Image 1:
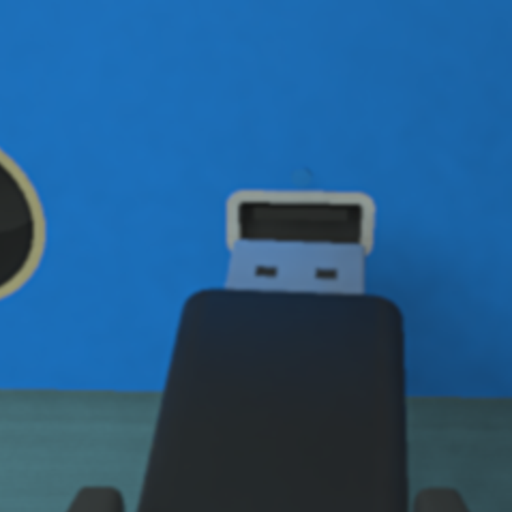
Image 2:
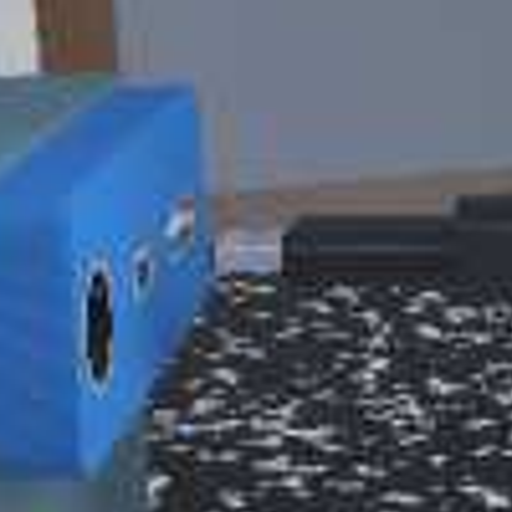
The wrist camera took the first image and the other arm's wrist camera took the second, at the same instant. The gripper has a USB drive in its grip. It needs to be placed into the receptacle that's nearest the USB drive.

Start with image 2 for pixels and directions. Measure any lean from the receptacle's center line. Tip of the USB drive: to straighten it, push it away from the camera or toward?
Toward
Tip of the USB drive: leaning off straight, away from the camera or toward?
Away
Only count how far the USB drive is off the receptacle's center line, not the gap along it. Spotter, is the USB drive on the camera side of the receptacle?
Yes
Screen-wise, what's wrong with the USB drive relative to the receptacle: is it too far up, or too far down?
It's too far up on the screen.
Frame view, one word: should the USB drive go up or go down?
down
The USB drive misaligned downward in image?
No
